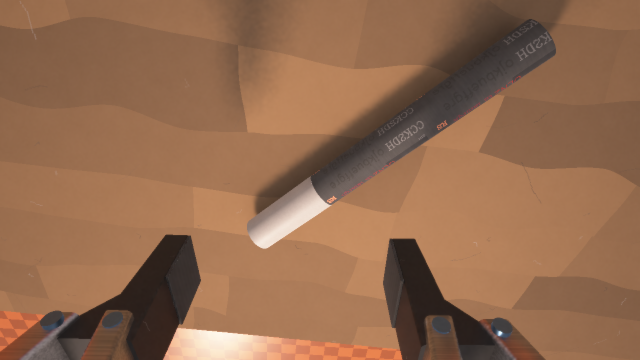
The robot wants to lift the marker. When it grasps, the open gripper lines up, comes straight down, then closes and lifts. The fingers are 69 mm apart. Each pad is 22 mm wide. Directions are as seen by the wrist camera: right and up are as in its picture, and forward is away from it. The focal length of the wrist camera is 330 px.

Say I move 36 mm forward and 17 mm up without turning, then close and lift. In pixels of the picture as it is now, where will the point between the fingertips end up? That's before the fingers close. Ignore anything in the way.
(297, 205)

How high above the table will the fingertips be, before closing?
6 mm

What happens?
It's held firmly, and lifts cleanly.

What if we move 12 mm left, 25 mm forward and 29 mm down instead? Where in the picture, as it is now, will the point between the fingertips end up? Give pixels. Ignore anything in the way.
(268, 311)

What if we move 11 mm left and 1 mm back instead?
(259, 260)

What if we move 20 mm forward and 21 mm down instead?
(295, 297)

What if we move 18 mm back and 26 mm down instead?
(286, 358)

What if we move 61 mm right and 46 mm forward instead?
(421, 238)

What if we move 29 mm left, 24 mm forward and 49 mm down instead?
(228, 359)

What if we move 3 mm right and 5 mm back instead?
(299, 263)
